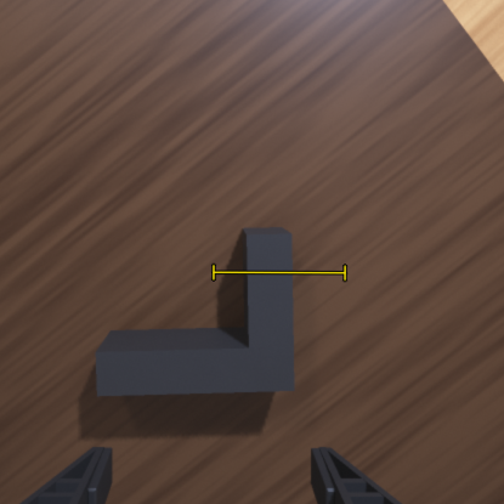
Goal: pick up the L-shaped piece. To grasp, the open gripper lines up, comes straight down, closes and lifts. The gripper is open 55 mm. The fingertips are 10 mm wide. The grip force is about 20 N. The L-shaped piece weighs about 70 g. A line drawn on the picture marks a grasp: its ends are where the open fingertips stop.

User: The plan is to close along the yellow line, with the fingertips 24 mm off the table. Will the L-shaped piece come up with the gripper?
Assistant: Yes.
